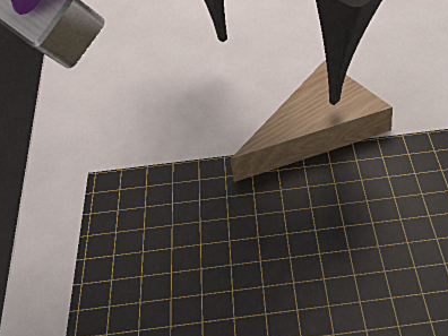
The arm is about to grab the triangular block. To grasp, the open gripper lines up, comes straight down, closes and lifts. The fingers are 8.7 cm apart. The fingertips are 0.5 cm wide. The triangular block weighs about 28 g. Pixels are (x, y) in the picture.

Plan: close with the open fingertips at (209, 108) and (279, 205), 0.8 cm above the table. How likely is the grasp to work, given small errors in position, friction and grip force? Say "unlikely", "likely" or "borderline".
likely
